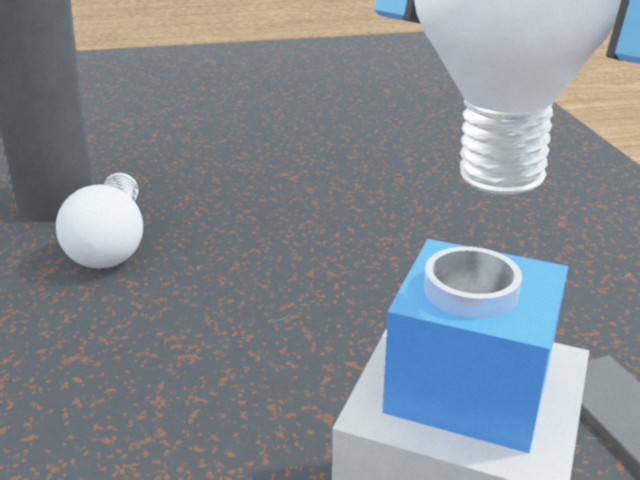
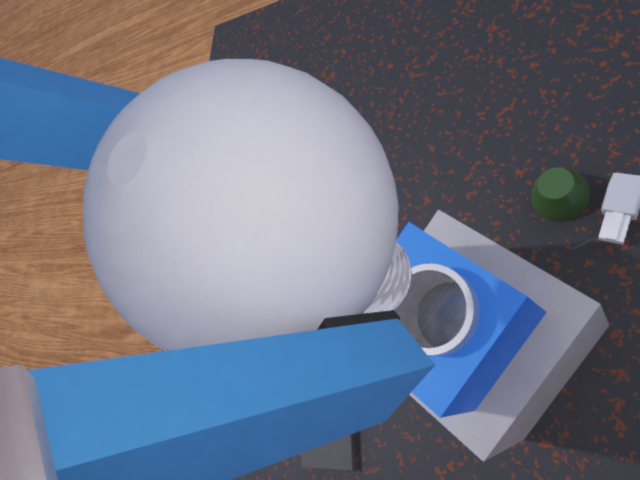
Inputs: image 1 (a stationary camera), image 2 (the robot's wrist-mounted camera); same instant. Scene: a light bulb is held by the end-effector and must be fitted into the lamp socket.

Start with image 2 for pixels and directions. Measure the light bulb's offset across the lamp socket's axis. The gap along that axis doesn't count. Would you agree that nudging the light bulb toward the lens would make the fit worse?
No

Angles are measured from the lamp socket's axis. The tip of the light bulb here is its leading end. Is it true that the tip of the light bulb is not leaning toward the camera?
Yes

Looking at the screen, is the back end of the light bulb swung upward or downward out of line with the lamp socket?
upward

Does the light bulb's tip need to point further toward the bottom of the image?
No

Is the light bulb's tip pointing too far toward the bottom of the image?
Yes

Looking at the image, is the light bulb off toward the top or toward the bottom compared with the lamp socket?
It's off toward the top of the image.

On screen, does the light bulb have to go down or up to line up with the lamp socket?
Down

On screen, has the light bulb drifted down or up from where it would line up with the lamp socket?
Up
